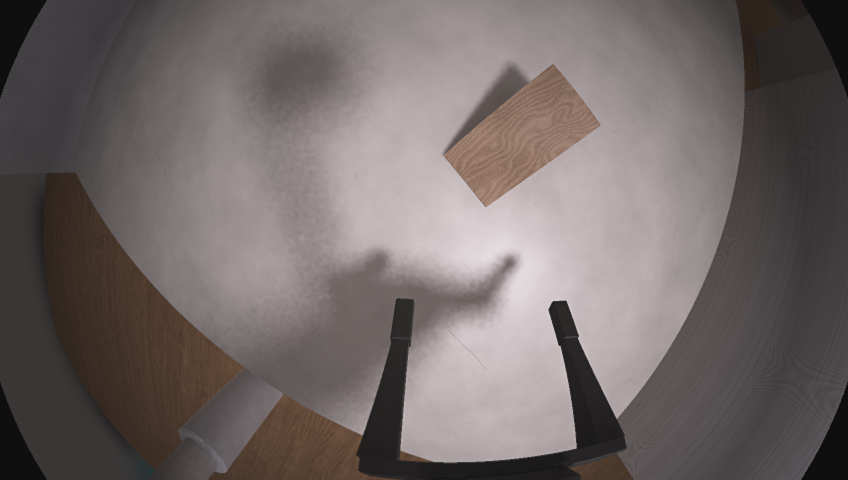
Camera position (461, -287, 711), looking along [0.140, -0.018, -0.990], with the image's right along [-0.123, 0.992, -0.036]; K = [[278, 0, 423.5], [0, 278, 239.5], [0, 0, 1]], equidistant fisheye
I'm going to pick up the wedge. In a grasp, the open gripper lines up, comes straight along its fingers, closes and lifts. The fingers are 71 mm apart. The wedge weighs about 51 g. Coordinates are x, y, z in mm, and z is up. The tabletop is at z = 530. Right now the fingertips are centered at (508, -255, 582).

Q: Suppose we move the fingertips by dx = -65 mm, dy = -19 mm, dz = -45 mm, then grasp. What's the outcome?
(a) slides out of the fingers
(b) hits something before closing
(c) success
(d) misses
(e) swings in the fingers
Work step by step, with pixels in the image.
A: Open fingertips: (401, 175) and (513, 180)
Their height above the table: 7 mm
Way in: a finger hits the wedge at (520, 182).
Answer: b
